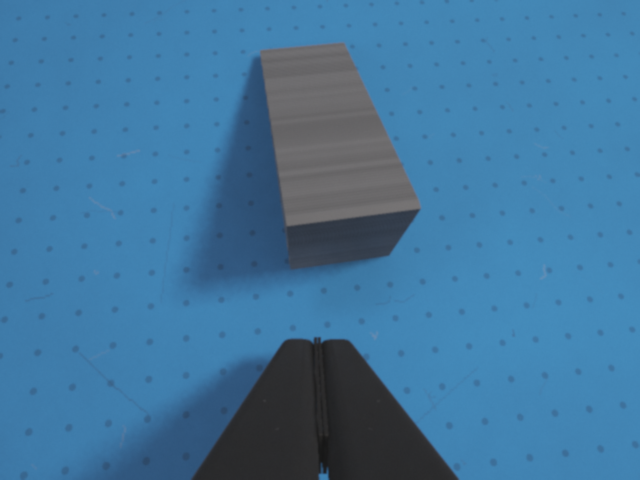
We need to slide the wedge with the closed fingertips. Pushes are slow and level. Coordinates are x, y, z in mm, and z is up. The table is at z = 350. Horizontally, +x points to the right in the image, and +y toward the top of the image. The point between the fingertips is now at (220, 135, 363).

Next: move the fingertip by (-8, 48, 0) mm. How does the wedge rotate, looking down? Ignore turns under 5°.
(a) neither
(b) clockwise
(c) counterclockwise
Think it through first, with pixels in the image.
The push goes from (316, 351) to (288, 179).
In the image, it goes mostly up.
The center of mass is at (327, 158).
The push's line passes left of the center of mass.
Pushing up, left of the center of mass, turns it clockwise.
Answer: b

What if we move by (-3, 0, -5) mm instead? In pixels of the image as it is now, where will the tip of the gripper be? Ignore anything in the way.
(303, 352)

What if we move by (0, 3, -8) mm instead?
(315, 342)
